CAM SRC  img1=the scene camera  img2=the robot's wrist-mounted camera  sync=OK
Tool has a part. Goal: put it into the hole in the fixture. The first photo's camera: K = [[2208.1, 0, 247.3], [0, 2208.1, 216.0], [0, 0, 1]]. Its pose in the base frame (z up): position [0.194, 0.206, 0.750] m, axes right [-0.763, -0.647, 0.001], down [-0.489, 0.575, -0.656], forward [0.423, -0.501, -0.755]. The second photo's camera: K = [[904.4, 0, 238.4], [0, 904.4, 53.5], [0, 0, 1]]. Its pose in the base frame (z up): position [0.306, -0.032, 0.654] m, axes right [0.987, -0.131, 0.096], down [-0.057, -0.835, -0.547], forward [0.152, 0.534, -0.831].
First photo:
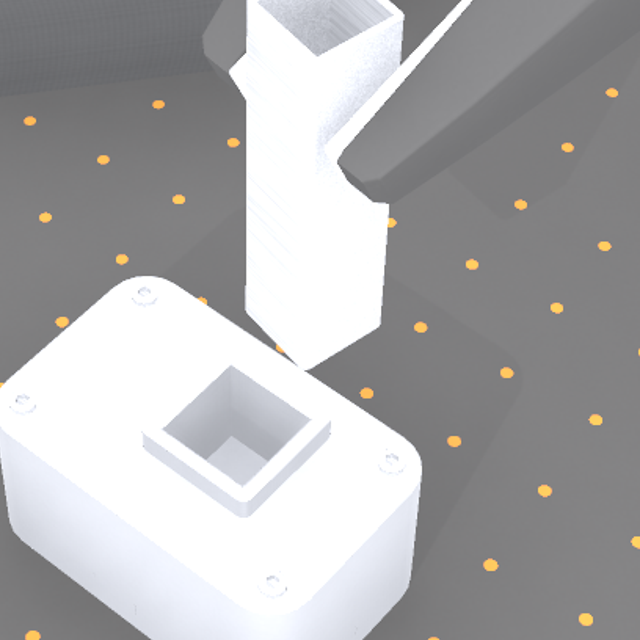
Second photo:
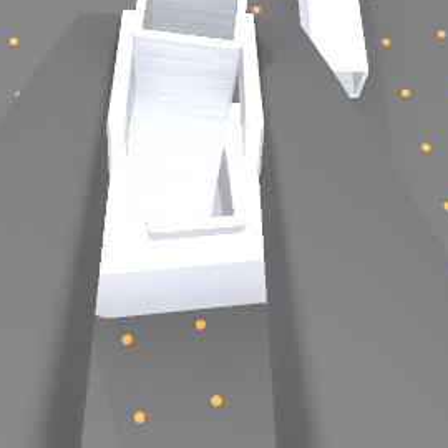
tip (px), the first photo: (312, 316)
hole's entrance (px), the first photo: (236, 422)
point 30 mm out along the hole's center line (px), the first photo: (236, 301)
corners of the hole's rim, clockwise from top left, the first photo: (162, 427), (231, 362), (311, 417), (242, 484)
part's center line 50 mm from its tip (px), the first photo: (322, 81)
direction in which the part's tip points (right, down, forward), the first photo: [0.00, 0.66, 0.75]
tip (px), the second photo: (175, 189)
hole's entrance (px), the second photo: (193, 183)
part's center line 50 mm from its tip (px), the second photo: (188, 50)
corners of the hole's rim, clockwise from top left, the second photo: (153, 153), (225, 147), (234, 214), (159, 220)
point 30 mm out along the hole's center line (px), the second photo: (201, 117)
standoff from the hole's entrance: 21.0 mm
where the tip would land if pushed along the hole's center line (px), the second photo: (171, 230)
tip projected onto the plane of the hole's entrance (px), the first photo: (309, 399)
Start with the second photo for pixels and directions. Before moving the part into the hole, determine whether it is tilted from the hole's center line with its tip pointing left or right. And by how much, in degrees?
0°
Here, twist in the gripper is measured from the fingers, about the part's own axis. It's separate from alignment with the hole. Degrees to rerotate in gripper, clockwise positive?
-6°
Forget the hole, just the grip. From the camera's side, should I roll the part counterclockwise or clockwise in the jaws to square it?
counterclockwise
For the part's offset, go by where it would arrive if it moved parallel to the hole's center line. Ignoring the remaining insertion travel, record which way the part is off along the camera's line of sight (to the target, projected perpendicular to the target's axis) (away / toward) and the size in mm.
Toward, 11.7 mm
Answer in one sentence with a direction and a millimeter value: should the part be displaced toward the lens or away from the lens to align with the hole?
It should be displaced 11.7 mm away from the lens.
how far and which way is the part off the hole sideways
3.7 mm left
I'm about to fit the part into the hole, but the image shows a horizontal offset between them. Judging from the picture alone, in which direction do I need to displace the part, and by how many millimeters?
Right, 3.7 mm.
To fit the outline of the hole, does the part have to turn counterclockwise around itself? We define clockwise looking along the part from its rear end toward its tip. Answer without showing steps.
yes
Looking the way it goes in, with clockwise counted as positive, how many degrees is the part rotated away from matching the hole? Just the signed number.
+13
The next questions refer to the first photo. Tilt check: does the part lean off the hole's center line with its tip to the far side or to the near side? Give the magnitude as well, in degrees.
0°
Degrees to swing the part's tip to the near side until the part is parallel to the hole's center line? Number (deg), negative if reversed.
0
